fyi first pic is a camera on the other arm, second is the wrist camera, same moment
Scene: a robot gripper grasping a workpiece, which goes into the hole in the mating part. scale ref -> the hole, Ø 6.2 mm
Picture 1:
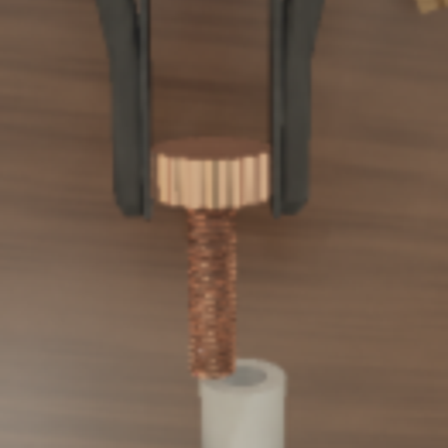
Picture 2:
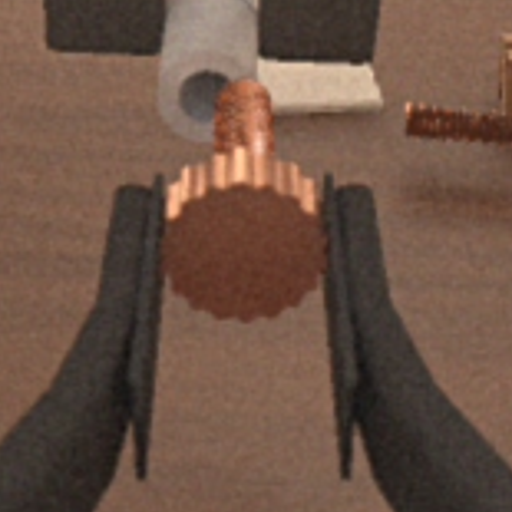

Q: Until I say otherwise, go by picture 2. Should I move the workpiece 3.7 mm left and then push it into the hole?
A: Yes. It's already straight, so go ahead.

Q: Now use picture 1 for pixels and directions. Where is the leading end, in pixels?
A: (213, 370)

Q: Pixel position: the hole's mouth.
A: (242, 376)

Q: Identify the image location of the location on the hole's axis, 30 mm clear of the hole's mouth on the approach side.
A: (242, 139)

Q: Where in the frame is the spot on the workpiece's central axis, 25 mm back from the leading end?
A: (211, 174)

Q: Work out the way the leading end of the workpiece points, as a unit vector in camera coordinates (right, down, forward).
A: [0.00, 0.96, 0.29]

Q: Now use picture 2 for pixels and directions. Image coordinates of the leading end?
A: (243, 102)

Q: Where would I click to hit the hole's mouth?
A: (207, 97)

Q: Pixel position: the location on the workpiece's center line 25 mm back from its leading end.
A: (243, 233)

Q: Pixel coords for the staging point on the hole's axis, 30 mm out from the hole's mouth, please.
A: (199, 259)

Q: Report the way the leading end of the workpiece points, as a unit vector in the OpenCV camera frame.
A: [0.00, -0.53, 0.85]

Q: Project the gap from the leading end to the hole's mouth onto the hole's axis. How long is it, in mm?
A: 0.8 mm

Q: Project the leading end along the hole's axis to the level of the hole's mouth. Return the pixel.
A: (243, 98)

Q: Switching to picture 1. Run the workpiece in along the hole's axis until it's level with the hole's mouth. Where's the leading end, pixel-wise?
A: (213, 376)
